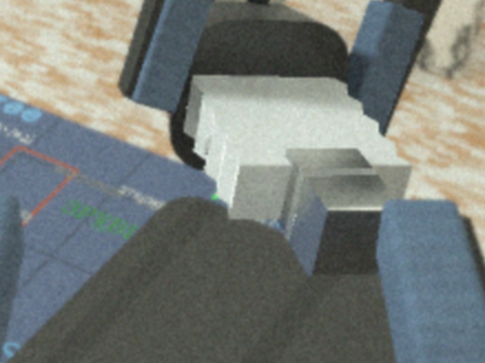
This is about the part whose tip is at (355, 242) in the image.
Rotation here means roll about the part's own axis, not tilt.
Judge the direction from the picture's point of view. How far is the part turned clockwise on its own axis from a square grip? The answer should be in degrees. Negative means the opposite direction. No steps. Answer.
-17
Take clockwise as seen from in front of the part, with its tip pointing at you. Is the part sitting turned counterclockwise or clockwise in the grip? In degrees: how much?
17° counterclockwise
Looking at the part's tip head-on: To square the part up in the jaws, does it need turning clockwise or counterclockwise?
clockwise
